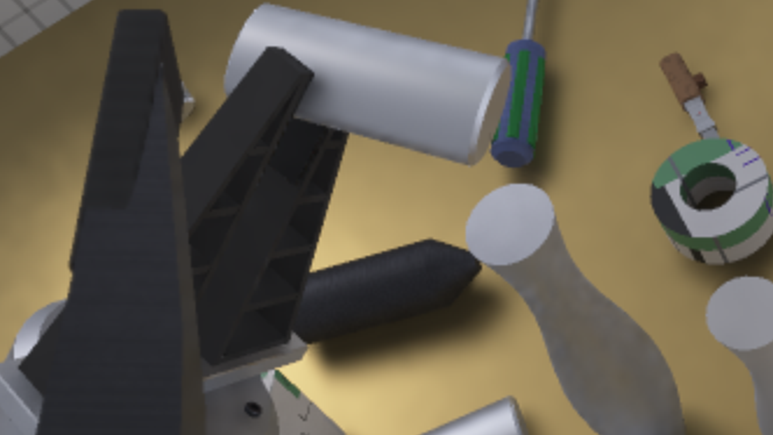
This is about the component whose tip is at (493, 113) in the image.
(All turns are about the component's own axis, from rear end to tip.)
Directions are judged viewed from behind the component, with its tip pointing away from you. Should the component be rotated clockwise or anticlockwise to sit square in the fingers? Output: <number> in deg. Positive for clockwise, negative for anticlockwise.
23
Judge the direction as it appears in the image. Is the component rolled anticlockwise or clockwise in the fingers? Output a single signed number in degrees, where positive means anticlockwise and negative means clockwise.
-23
